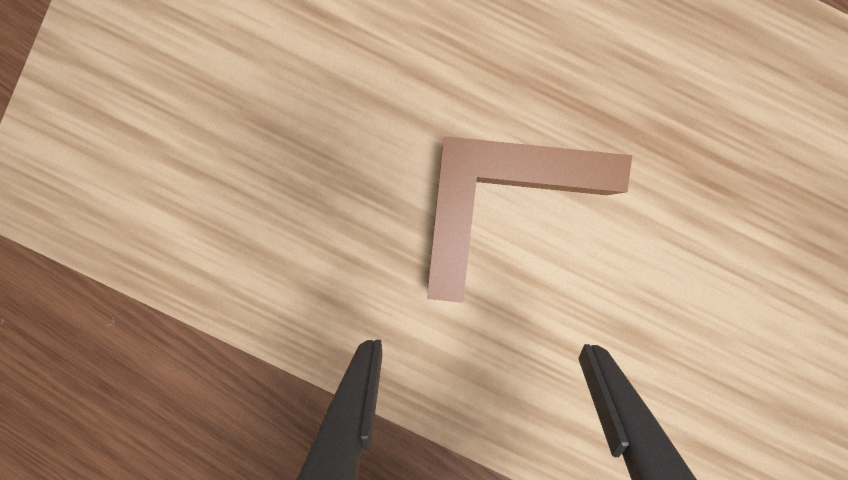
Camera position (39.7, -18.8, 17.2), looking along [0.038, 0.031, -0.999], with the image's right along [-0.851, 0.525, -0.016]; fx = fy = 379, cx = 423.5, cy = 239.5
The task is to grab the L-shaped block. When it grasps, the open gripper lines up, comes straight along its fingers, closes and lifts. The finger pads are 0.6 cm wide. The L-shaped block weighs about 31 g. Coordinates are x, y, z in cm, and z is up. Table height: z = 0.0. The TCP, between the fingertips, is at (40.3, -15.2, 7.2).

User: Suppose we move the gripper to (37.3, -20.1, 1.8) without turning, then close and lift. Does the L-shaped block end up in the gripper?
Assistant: No.

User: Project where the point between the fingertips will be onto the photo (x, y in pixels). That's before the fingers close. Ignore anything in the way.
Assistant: (461, 162)

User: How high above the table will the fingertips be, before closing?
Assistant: 1.8 cm

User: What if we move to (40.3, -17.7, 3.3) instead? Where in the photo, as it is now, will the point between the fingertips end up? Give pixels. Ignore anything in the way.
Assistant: (431, 255)

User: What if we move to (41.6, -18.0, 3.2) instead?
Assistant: (396, 265)

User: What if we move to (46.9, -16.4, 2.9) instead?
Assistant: (302, 370)

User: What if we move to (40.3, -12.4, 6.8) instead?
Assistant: (530, 426)
